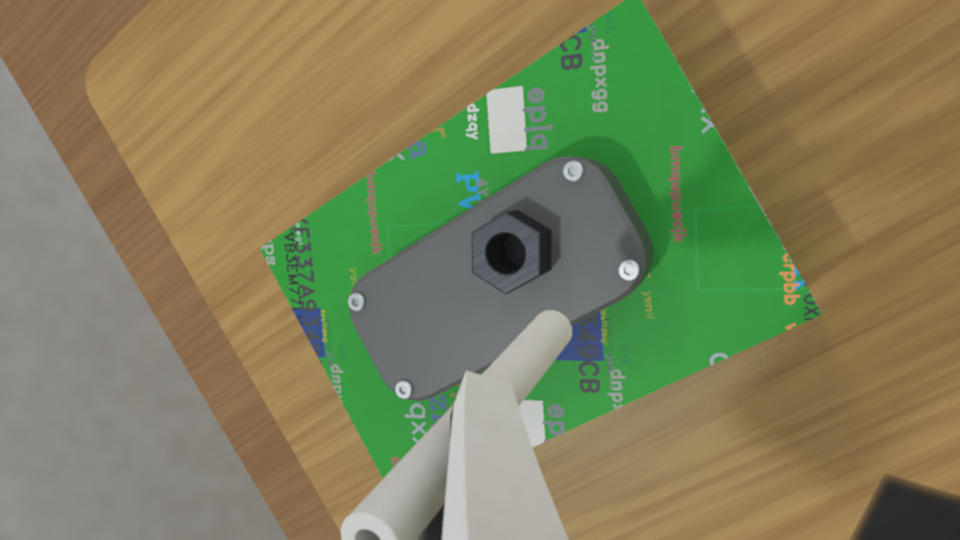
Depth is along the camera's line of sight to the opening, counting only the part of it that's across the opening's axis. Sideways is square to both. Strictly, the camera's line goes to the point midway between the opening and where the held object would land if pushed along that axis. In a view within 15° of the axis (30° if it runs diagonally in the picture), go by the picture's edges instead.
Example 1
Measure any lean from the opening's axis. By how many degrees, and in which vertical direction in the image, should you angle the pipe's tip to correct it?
6° down
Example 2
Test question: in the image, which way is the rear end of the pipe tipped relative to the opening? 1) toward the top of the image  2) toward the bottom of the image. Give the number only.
2
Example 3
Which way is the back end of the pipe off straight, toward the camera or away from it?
Away from the camera, by 8°.
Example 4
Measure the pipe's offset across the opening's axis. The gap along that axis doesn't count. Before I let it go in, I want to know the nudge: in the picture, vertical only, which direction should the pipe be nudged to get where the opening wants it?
Up
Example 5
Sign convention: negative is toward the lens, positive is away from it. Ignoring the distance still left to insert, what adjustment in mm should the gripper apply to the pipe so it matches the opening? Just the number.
10.7
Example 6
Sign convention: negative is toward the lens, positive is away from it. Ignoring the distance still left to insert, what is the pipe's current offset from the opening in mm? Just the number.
-10.7
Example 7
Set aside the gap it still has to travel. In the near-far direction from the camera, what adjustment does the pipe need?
Move it farther from the camera.
